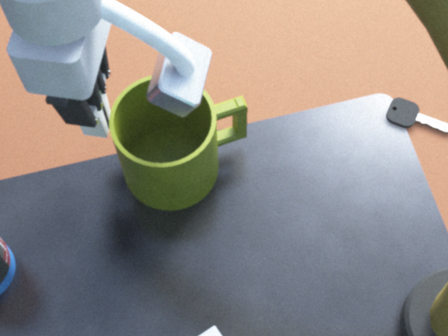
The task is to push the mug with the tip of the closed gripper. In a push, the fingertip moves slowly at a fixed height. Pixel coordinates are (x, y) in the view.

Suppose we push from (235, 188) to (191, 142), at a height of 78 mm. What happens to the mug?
It slides along with almost no turn.
